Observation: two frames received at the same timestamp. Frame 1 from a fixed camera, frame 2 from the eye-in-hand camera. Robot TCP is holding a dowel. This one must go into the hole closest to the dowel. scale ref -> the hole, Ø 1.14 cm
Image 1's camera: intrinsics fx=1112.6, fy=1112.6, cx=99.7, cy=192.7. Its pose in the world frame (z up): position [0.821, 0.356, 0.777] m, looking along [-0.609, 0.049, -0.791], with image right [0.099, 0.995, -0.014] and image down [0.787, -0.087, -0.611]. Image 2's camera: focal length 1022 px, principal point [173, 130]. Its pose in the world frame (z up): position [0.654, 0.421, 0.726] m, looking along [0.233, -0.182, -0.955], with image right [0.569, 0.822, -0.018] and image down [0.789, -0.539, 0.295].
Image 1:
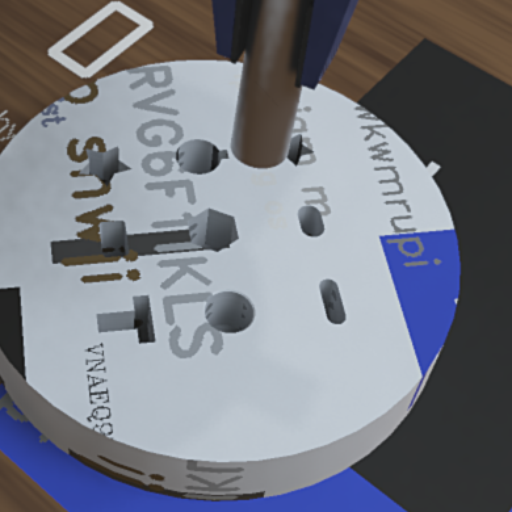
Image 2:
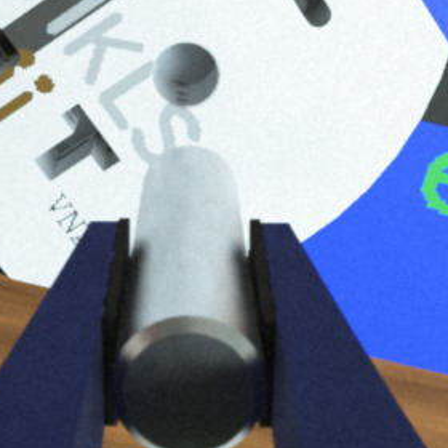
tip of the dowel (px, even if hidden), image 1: [258, 150]
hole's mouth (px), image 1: [229, 311]
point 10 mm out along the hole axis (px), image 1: [232, 287]
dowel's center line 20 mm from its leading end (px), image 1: [273, 73]
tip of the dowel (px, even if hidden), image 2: [189, 189]
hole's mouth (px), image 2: [185, 75]
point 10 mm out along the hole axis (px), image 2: [184, 90]
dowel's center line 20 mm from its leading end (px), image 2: [189, 248]
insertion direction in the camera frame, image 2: [0.02, -0.30, 0.96]
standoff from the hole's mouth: 58 mm
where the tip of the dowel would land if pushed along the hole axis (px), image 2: [190, 70]
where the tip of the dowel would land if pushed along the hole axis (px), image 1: [234, 309]

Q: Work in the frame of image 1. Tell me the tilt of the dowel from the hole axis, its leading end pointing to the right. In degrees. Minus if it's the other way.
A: -1

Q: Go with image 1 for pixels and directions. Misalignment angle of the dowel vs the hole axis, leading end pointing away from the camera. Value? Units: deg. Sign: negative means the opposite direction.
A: -4
